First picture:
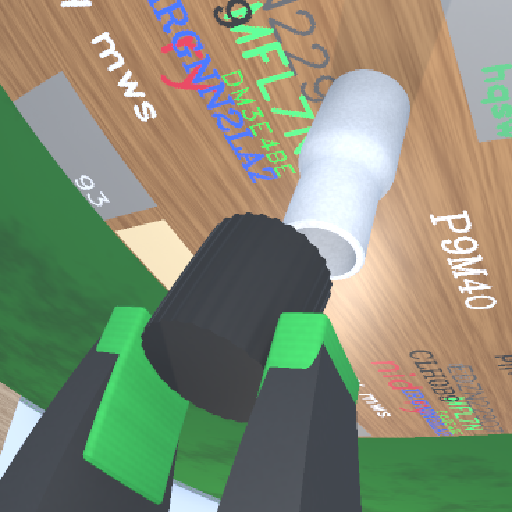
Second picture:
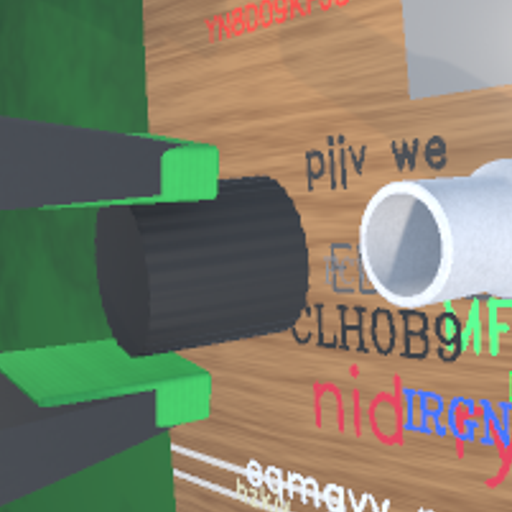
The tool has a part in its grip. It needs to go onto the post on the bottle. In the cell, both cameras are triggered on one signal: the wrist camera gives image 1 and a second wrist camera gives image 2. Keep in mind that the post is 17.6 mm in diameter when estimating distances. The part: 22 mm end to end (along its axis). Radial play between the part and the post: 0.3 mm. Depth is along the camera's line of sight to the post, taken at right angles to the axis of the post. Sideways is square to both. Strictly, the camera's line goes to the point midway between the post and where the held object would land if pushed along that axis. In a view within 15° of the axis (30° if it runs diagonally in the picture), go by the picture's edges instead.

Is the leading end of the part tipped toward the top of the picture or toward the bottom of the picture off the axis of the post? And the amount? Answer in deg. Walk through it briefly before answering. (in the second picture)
Leading end at (269, 253)
20 mm back along its center line: (133, 272)
If it were straight, that would be at (145, 268)
The difference has a component of 3.2 px toward the bottom of the picture
At about 7.87 px/mm, that's 3.2 / 7.87 = 0.4 mm
Its back end leans asin(0.4 / 20) = 1° that way, so its leading end points toward the top of the picture
So: up, 1 deg

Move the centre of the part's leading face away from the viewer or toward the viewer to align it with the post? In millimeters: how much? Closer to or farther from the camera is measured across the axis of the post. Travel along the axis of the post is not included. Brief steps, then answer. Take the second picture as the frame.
The second picture: leading end at (269, 253), post at (402, 245)
The first picture: leading end at (268, 268), post at (319, 253)
Let g be the gap along the axis, d the offset away from the second picture's camera, and s the offset downward in the second picture
s ≈ -1.2 mm
In the second picture it looks 18.3 mm out along the axis: 0.69 g + 0.72 d = 18.3
In the first picture it looks 4.7 mm out along the axis: 0.79 g - 0.45 d + 0.4 s = 4.7
Solving: g = 13.6 mm, d = 12.4 mm
So: toward, 12.4 mm

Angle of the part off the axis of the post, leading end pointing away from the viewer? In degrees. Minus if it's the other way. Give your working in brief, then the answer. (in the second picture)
Leading end at (269, 253)
20 mm back along its center line: (133, 272)
If it were straight, that would be at (145, 268)
The difference has a component of 15.1 px away from the viewer
At about 3.91 px/mm, that's 15.1 / 3.91 = 3.9 mm
Its back end leans asin(3.9 / 20) = 11° that way, so its leading end points toward the viewer
So: -11

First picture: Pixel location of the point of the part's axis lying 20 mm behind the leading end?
(214, 366)

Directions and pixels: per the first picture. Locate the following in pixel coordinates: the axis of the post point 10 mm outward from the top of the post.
(307, 296)

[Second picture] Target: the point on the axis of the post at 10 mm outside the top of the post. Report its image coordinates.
(350, 252)

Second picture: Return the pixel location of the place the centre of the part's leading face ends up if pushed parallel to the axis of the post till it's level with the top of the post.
(341, 245)

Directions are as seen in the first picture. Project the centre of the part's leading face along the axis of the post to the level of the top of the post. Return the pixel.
(290, 207)

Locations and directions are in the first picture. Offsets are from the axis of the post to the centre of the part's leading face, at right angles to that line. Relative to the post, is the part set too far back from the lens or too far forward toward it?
Too far forward toward the lens, 9.6 mm.

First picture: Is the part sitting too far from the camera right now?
No
